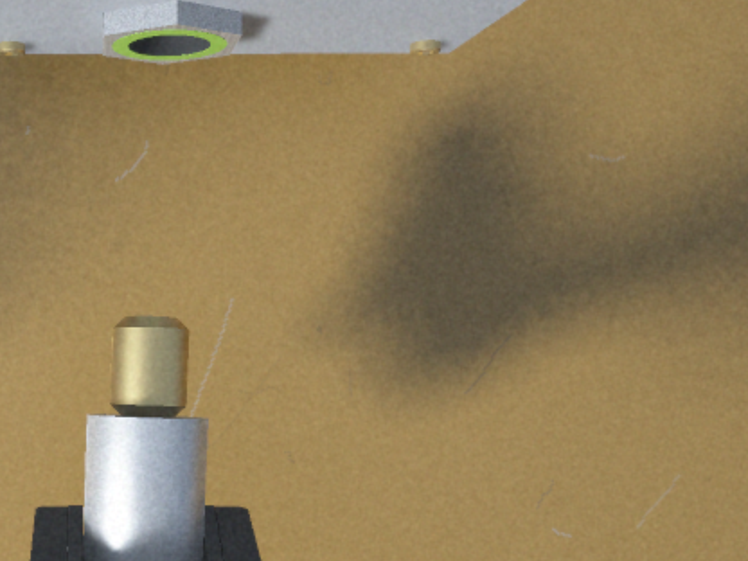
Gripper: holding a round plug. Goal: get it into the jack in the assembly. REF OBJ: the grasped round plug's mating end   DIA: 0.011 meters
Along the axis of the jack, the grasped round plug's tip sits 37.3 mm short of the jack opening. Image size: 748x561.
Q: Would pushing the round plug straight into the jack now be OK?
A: No. Swing the round plug's rear end 5.1° away from the camera, pivoting on its tip. Move the round plug 0.0020 m right and 0.0024 m away from the camera. Then guide it straight in.
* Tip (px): (151, 318)
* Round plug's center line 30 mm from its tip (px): (143, 527)
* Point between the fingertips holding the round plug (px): (140, 517)
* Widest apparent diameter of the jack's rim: 83 px
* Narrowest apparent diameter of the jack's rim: 21 px
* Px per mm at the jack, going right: 7.3
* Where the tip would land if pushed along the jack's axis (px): (154, 41)
